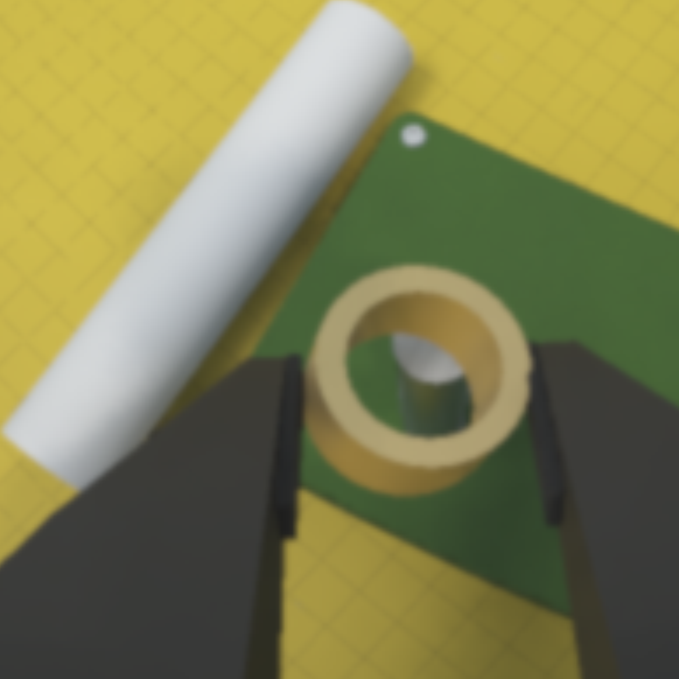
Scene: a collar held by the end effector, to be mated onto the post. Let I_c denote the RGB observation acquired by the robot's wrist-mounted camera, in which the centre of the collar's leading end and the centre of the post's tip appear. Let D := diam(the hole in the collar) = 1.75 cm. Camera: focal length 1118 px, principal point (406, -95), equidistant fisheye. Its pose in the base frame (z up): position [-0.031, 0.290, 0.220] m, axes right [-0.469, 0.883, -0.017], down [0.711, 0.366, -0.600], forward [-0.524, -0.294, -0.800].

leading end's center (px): (401, 400)
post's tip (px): (436, 341)
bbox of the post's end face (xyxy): [393, 302, 478, 382]
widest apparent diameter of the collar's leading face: 200 px
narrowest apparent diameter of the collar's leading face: 181 px
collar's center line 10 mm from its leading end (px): (419, 372)
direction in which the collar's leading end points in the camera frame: [-0.20, 0.68, 0.70]
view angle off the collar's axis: 22 degrees
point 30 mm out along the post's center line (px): (437, 271)

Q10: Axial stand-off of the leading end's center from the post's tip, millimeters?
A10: Hard to tell from nearly end-on: about 4 to 20 mm. A look from the side would settle it.
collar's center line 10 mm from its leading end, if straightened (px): (399, 383)
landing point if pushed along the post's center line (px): (403, 416)

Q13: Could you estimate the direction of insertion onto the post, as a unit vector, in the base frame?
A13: [0.00, 0.00, -1.00]

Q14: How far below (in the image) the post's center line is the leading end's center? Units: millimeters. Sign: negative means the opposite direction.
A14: 9.9

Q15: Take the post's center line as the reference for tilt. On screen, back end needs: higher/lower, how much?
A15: Lower, 7°

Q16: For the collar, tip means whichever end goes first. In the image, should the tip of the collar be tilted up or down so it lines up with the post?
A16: up

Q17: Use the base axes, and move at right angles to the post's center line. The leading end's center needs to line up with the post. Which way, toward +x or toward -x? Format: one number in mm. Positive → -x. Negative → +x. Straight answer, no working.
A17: 10.8

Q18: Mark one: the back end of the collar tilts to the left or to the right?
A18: right

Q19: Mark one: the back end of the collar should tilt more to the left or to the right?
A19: left

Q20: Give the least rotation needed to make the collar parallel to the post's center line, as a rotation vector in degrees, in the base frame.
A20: [7, 12, 0]

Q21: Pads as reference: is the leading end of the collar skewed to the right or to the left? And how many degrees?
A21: 13 degrees left
